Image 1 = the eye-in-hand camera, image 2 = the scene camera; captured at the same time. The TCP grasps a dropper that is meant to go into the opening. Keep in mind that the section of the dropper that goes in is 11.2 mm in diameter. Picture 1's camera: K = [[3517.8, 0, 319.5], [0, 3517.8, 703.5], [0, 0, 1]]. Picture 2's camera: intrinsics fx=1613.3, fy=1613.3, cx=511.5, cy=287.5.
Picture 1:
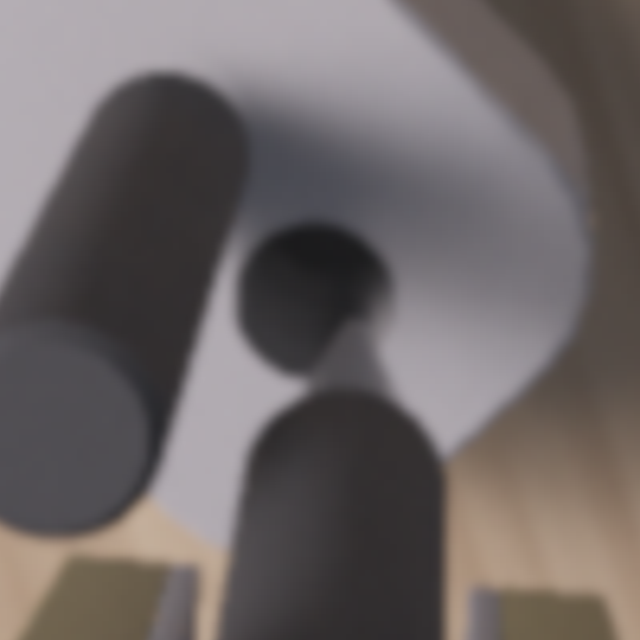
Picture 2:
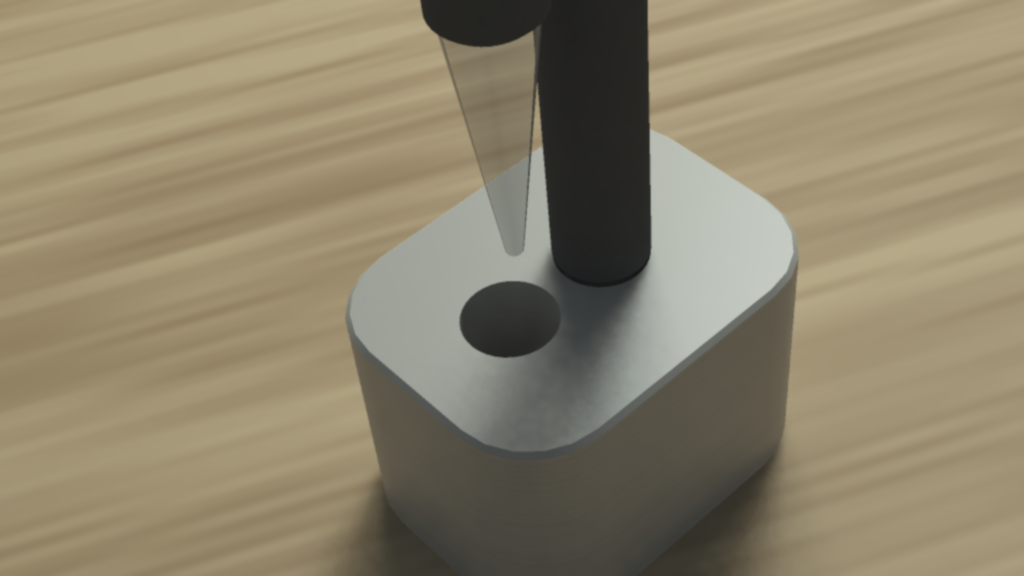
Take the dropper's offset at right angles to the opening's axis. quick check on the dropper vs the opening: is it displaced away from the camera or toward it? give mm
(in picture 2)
toward the camera, 4 mm

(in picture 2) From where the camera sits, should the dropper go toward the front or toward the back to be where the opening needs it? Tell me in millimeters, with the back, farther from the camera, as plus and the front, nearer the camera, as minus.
+4 mm

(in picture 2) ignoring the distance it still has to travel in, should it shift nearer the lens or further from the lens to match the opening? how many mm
further from the lens, 4 mm

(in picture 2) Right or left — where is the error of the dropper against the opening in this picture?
Right

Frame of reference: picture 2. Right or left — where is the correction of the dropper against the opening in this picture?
Left
